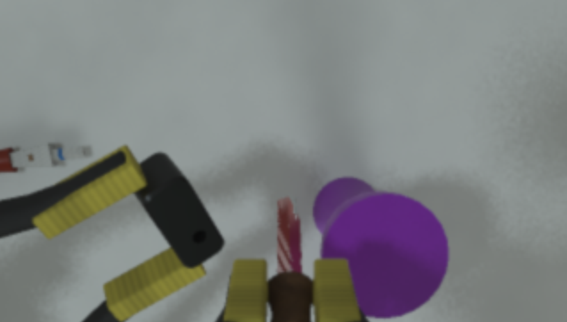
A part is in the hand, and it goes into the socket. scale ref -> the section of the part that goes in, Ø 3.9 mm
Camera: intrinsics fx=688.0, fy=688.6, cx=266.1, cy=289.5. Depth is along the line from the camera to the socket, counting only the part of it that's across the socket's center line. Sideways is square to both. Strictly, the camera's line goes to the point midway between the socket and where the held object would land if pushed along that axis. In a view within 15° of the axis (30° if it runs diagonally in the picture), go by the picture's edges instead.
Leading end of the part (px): (288, 200)
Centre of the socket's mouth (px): (199, 236)
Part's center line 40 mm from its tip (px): (290, 302)

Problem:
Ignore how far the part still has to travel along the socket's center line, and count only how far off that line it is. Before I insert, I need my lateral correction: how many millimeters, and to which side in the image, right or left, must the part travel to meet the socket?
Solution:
25 mm, left
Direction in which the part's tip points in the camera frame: [0.02, -0.66, 0.75]
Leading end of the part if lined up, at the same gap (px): (216, 259)

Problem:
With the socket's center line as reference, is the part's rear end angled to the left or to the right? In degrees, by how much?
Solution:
Left, 25°

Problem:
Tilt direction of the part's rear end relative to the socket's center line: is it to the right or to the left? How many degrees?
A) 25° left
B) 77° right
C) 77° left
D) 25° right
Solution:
A
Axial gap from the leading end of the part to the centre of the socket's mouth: 12 mm
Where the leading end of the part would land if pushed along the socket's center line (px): (269, 181)
